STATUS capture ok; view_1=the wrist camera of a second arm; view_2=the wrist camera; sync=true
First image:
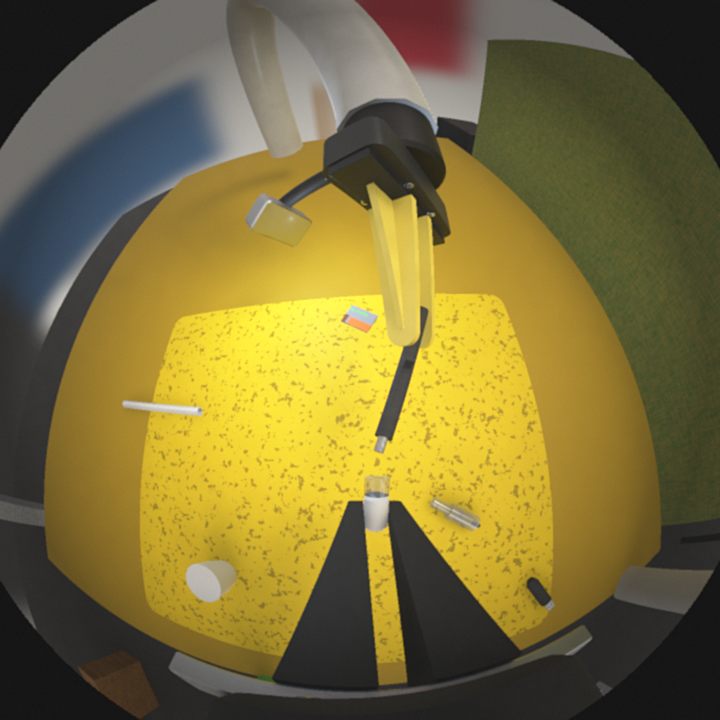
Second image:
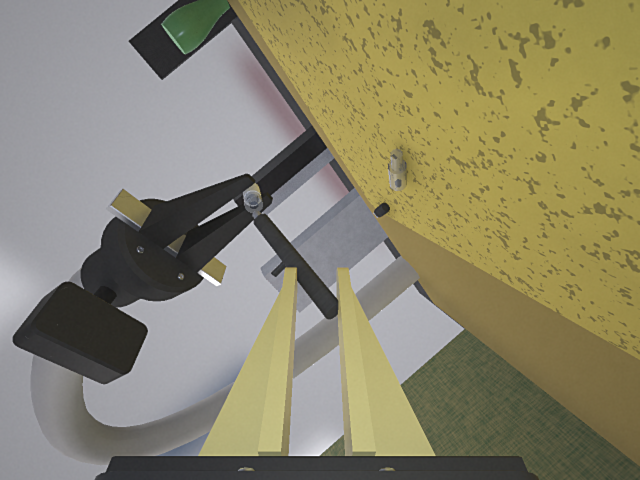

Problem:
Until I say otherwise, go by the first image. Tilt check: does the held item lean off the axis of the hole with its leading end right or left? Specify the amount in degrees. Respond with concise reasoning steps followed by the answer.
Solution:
Leading end at [378, 452]
50 mm back along its center line: [409, 354]
If it were straight, that would be at [380, 341]
The difference has a component of 30.1 px right
At about 2.07 px/mm, that's 30.1 / 2.07 = 14.5 mm
Its tail end leans asin(14.5 / 50) = 17° that way, so its leading end points left
Answer: 17° left
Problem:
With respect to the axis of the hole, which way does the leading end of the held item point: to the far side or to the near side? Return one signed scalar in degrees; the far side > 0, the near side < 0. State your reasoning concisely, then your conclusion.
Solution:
If it were straight, the held item would be seen about 86° from end-on
It's seen about 98° from end-on
Its tail end leans 98 - 86 = 12° to the far side, so its leading end points to the near side
Answer: -12
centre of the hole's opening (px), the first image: [377, 477]
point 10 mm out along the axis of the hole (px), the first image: [378, 454]
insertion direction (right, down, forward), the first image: [-0.04, 0.96, -0.27]
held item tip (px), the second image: [255, 213]
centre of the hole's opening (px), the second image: [254, 205]
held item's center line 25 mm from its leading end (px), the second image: [276, 239]
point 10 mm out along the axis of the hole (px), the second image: [255, 212]
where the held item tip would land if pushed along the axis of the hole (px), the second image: [254, 205]
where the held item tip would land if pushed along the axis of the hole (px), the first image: [377, 477]
